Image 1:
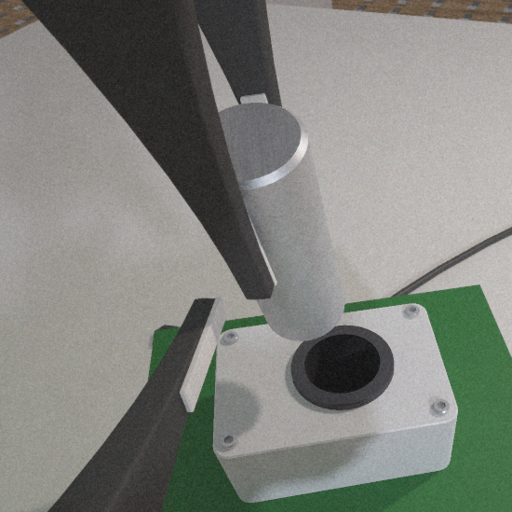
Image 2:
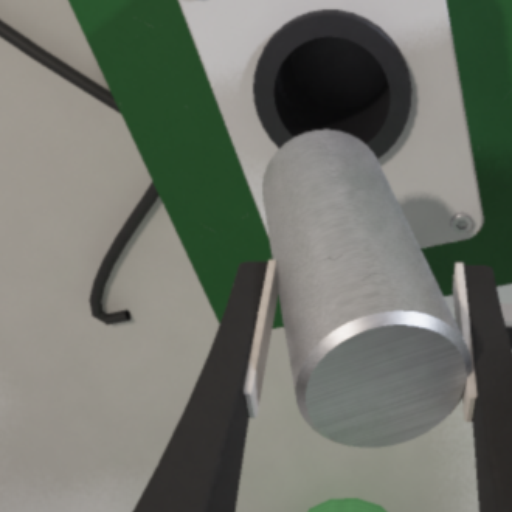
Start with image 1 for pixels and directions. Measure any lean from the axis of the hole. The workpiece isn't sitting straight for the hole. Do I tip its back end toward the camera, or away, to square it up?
Away
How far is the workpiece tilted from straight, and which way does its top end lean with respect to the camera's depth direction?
12 degrees, top end toward the camera
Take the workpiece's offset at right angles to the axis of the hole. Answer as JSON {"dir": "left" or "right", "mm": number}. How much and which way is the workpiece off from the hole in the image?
{"dir": "left", "mm": 9}
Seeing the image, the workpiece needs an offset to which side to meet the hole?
The right
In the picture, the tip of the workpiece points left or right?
right
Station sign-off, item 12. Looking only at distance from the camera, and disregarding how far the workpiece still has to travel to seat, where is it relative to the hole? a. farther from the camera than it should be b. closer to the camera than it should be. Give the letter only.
a
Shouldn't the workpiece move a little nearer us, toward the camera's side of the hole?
Yes
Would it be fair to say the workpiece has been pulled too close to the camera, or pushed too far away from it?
pushed
